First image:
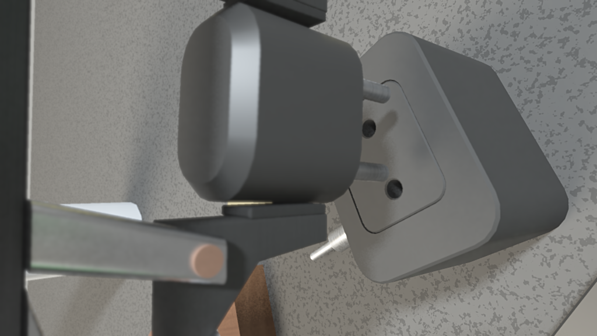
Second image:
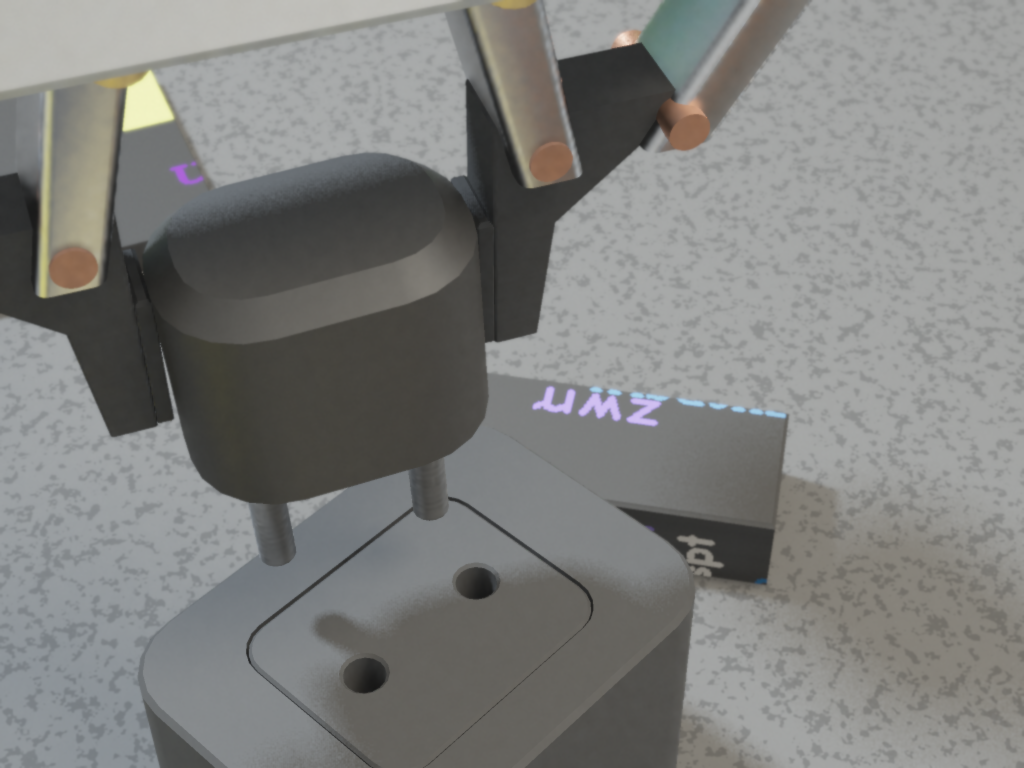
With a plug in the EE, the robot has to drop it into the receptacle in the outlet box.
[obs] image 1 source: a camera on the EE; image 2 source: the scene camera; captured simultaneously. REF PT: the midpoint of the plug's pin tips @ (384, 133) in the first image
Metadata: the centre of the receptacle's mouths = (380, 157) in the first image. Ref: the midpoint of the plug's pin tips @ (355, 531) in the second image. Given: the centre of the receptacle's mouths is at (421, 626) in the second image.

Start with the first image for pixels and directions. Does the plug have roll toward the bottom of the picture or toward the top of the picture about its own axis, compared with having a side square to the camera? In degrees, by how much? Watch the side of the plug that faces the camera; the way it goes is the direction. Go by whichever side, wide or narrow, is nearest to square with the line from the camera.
13° up
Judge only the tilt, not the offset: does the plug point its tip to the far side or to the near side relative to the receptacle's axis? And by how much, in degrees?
1° to the near side
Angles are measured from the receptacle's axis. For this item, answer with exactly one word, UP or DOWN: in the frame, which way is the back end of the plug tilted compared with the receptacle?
UP
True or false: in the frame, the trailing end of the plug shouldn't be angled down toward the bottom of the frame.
False
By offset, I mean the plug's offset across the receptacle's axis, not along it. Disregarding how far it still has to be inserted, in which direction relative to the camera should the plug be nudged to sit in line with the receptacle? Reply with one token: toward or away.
away
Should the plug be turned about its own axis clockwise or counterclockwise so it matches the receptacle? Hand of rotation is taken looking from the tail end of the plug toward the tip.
Counterclockwise
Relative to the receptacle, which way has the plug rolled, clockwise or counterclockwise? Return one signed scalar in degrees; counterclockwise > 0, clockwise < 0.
-27
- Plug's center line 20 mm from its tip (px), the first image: (324, 123)
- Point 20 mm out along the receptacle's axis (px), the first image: (328, 154)
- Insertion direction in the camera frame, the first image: [0.76, 0.02, 0.65]
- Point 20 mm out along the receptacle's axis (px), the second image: (414, 516)
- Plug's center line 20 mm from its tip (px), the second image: (337, 416)
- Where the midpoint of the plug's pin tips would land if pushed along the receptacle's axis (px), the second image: (360, 583)
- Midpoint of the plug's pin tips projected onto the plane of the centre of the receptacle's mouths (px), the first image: (407, 136)
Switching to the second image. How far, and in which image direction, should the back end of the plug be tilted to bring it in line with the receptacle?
2° to the right
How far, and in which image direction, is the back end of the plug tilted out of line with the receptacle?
2° to the left
